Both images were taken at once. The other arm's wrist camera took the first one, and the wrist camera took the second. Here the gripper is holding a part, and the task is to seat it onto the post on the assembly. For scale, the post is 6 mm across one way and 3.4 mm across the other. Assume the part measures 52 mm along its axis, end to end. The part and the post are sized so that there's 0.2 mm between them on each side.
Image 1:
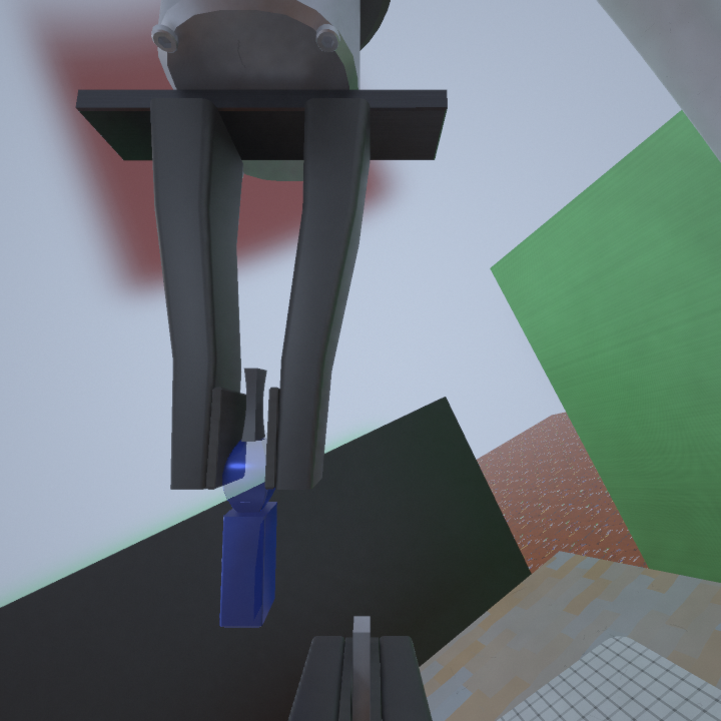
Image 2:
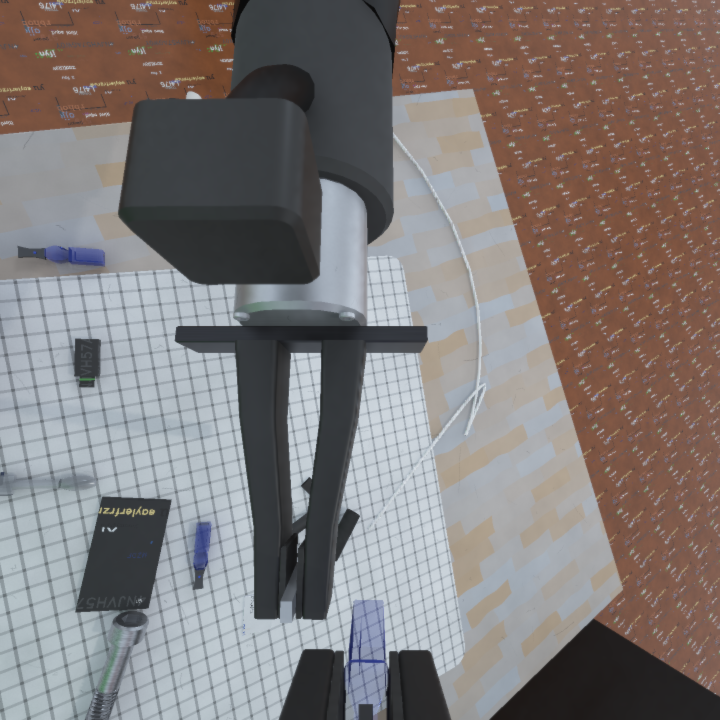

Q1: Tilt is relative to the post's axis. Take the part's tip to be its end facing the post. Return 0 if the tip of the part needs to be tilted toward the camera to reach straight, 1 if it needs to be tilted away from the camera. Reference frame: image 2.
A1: 0
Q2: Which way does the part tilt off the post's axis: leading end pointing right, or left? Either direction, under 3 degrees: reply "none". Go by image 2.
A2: none
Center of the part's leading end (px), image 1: (248, 612)
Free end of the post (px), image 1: (361, 624)
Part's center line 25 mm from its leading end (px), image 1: (252, 491)
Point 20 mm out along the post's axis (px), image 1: (362, 523)
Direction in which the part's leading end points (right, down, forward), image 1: [0.00, 1.00, -0.10]
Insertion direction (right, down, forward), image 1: [0.00, 0.99, -0.14]
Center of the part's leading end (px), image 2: (368, 620)
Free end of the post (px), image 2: (286, 612)
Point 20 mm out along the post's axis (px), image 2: (267, 662)
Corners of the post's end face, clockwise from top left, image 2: (280, 601), (292, 601), (291, 623), (280, 623)
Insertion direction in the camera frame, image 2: [0.01, 0.07, 1.00]
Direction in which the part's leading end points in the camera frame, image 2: [0.02, 0.11, 0.99]
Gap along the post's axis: 2 mm
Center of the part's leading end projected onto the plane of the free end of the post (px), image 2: (368, 616)
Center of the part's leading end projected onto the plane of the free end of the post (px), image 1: (248, 621)
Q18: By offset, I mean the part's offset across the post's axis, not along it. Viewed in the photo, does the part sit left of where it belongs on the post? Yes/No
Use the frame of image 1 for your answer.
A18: Yes
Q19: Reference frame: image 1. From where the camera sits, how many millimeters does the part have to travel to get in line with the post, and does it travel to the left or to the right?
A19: 24 mm, to the right
